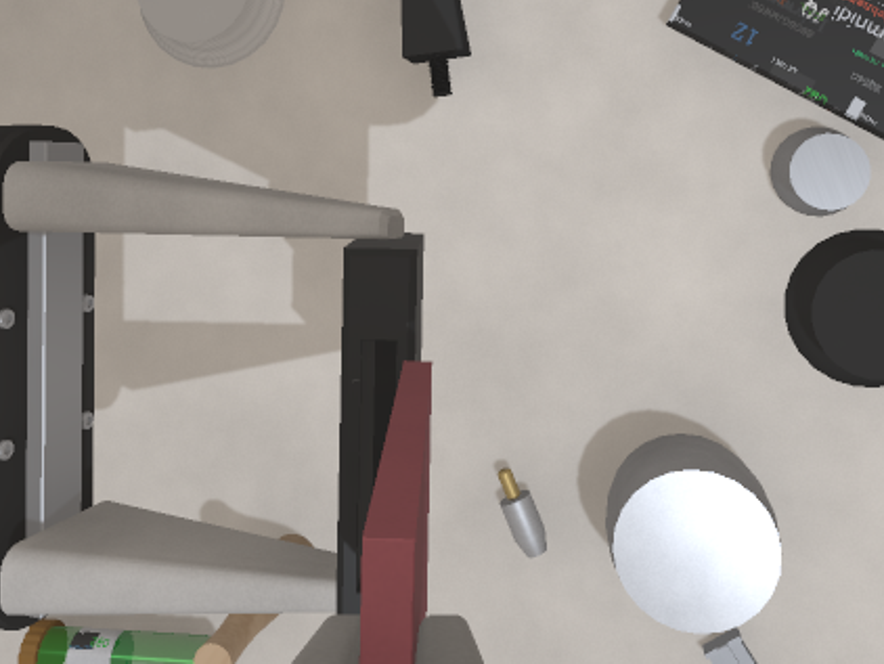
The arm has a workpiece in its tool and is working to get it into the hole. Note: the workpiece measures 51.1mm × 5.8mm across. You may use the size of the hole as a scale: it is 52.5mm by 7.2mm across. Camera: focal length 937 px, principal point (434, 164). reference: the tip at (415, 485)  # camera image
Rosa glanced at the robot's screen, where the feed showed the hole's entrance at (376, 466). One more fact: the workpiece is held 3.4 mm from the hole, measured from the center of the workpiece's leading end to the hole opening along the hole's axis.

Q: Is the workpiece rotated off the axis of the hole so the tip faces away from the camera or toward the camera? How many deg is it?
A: 0°
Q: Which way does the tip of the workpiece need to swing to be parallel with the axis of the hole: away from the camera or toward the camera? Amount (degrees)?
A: 0°
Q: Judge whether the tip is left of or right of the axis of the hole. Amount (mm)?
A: Right, 8.6 mm
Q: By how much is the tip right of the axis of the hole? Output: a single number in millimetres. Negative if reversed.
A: 8.6
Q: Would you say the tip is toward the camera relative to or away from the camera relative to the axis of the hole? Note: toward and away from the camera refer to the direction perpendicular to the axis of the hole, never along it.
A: Away
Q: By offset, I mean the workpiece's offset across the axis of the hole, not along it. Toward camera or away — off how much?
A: 1.2 mm away from the camera.
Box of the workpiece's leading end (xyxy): [398, 360, 432, 610]
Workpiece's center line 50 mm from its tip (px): (402, 600)
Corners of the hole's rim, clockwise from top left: (362, 340), (396, 340), (391, 593), (356, 592)
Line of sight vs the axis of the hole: 18°
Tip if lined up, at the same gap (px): (375, 472)
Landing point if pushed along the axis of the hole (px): (416, 480)
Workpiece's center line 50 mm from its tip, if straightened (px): (402, 598)
